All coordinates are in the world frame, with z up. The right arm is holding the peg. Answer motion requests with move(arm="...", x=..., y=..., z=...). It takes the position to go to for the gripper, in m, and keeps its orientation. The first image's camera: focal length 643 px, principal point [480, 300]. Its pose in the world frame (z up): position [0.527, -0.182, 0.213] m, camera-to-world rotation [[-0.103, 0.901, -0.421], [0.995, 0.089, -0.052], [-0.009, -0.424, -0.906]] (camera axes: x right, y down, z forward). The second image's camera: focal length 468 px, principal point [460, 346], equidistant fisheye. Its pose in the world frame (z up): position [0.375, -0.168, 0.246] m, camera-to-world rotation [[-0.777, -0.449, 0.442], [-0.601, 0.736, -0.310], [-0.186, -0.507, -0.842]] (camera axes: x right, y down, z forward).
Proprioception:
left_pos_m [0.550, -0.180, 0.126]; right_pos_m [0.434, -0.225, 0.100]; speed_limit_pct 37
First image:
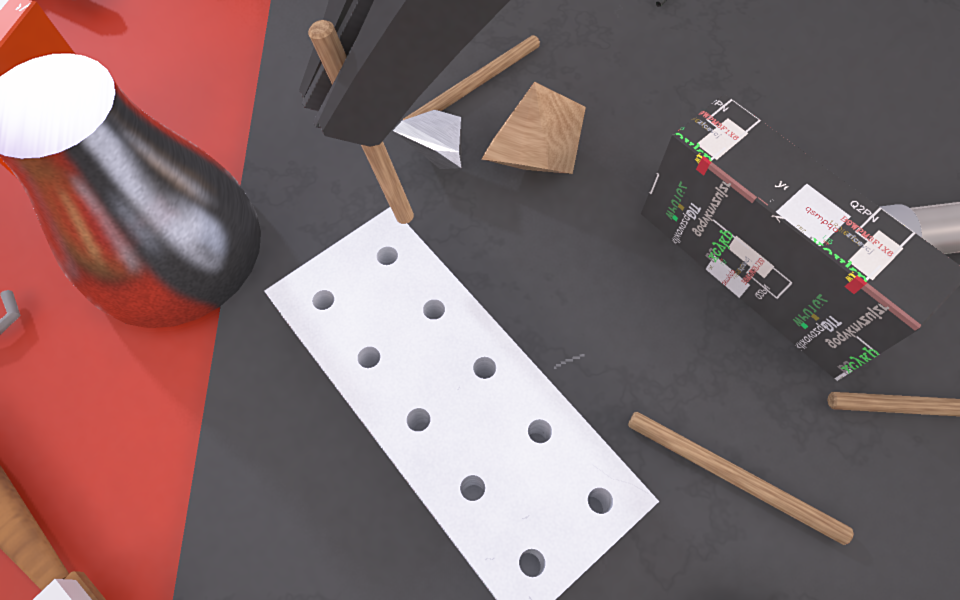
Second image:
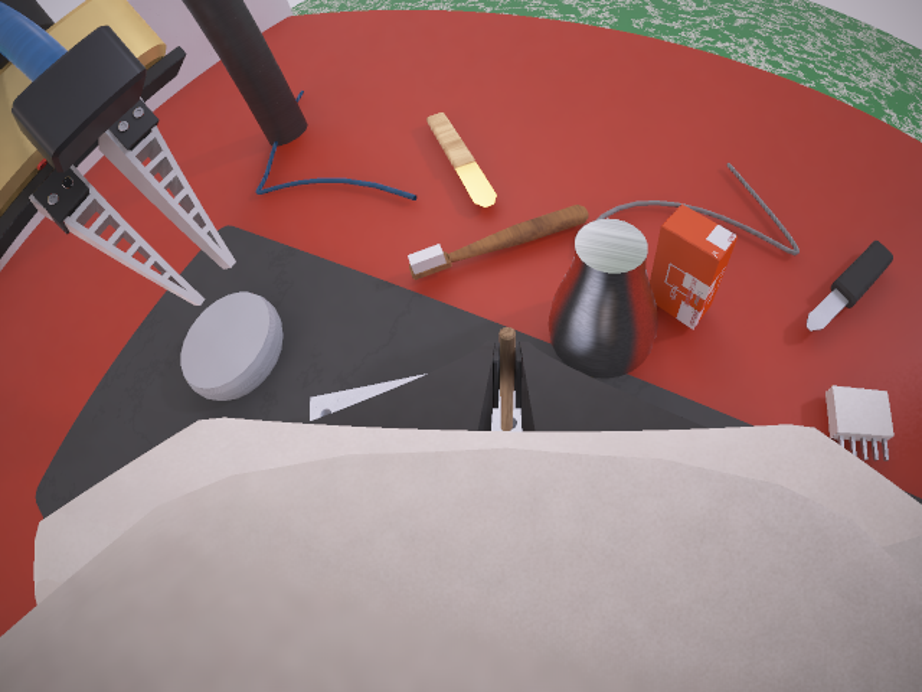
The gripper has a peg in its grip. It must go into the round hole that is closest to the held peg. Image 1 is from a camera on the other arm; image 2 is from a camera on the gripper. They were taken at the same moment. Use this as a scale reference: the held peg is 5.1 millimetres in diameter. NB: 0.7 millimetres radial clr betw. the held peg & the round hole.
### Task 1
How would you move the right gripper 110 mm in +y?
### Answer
move(arm="right", x=0.434, y=-0.115, z=0.100)

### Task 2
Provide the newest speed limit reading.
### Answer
37%
